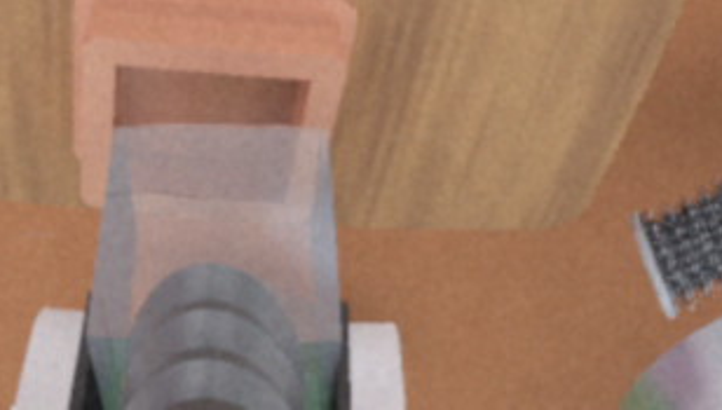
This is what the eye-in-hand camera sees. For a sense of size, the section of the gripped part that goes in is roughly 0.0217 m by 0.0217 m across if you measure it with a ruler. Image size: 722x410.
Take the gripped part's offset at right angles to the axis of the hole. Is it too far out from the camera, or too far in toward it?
Too far out from the camera, 1.5 mm.

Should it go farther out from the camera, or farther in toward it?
Farther in toward the camera, 1.5 mm.

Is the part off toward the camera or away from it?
away

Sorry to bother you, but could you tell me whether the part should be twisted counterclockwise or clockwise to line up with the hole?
Clockwise

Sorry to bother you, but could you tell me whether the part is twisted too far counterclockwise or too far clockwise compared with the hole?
Counterclockwise

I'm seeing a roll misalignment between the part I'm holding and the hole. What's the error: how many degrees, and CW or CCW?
6° CCW

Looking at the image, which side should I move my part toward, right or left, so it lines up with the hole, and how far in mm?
Left, 2.3 mm

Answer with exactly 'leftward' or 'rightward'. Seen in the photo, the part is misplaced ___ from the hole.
rightward

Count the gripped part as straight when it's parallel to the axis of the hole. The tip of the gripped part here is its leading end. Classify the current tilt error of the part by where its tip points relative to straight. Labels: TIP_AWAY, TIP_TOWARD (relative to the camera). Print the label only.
TIP_TOWARD

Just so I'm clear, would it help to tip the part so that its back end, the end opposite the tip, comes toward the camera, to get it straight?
Yes

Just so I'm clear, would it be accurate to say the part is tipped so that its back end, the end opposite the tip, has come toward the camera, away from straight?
No
